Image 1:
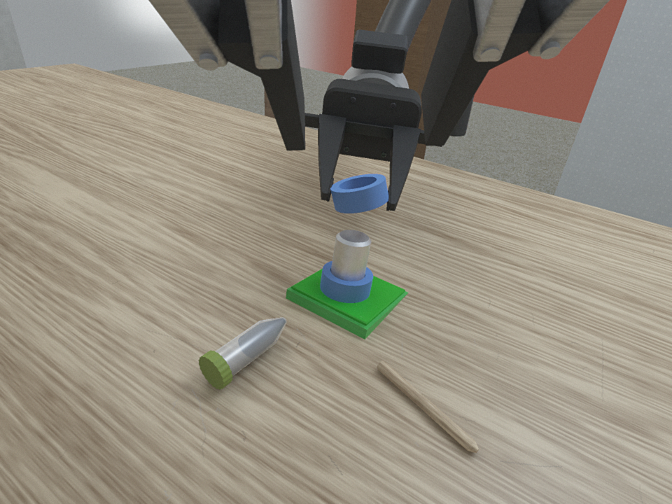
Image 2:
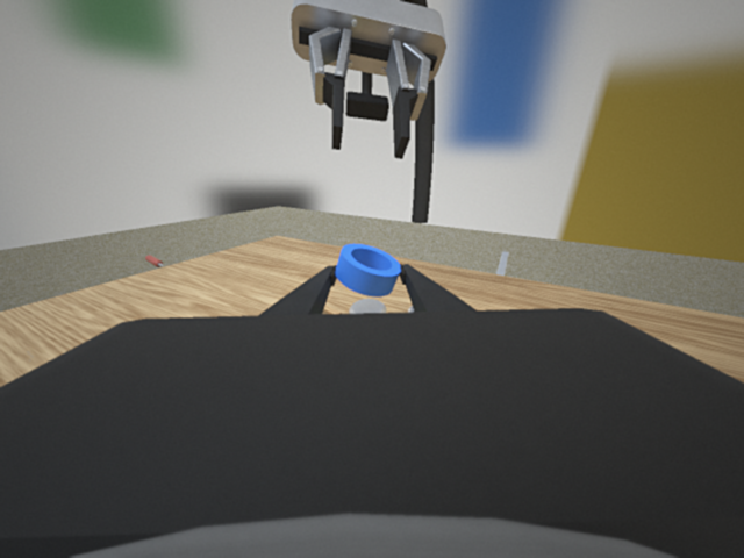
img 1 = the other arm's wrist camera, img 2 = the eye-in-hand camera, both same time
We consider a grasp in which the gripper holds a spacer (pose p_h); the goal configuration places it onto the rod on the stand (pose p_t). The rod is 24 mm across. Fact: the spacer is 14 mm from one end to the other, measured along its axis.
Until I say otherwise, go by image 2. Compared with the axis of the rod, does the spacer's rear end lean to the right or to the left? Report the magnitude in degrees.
Right, 20°

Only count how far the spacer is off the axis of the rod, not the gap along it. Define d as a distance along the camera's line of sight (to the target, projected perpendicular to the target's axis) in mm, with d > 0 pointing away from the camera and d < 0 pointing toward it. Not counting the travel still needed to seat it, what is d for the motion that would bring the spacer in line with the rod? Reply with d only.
3.8

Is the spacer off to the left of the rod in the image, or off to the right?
It's off to the left.

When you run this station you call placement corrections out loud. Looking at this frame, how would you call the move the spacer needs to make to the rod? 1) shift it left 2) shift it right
2

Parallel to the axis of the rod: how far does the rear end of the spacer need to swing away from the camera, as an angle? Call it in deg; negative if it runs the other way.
1
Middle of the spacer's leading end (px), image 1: (361,203)
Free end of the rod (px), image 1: (354,236)
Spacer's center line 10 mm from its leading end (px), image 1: (358,188)
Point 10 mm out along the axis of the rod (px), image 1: (356,222)
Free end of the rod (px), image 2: (367,306)
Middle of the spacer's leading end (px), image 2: (364,279)
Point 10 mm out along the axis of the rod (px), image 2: (367,293)
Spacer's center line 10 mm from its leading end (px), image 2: (369,264)
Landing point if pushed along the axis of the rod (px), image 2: (365,310)
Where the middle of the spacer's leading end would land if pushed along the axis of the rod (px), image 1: (356,234)

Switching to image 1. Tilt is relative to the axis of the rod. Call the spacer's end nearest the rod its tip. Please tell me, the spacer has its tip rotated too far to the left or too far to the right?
Too far to the right.

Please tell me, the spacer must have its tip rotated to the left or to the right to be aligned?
To the left.
